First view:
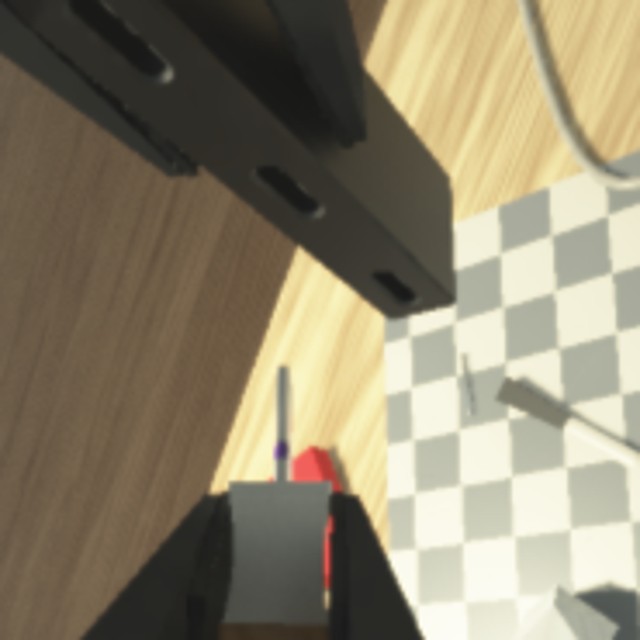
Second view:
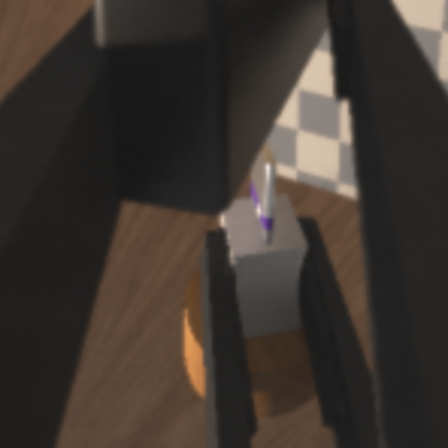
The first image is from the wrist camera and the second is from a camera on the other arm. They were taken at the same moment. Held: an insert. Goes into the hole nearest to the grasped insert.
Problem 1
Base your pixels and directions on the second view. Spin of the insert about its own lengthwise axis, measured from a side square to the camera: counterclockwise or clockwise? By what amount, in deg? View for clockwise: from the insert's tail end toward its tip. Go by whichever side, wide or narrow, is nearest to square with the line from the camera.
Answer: 14 deg clockwise
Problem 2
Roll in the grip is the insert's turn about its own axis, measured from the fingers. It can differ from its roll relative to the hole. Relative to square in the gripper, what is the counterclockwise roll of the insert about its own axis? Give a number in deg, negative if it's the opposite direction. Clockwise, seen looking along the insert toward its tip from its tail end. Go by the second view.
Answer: 1
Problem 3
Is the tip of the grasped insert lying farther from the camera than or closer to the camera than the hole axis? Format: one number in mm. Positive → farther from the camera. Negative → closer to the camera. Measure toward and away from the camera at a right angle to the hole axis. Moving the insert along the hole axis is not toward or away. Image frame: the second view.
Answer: 7.7
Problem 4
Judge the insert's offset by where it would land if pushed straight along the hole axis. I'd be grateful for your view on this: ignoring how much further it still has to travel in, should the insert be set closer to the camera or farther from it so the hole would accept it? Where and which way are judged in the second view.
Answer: closer
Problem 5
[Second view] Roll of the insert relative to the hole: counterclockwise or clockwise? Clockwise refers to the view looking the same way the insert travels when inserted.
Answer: clockwise
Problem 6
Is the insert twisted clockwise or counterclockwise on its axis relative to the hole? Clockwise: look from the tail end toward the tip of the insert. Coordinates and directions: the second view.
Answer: clockwise
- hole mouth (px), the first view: (288, 194)
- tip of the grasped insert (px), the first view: (285, 377)
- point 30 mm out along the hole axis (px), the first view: (287, 366)
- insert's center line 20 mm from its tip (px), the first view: (282, 496)
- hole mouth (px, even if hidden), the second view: (280, 34)
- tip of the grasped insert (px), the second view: (264, 147)
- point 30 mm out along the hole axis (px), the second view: (278, 173)
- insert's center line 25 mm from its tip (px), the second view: (260, 245)
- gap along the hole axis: 28.7 mm
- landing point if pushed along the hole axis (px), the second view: (266, 19)
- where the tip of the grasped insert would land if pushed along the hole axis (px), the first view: (286, 220)
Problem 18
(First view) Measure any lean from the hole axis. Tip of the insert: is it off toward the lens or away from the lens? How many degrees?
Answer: Toward the lens, 4°
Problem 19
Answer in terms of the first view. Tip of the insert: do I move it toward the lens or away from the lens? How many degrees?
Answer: Away from the lens, 4°
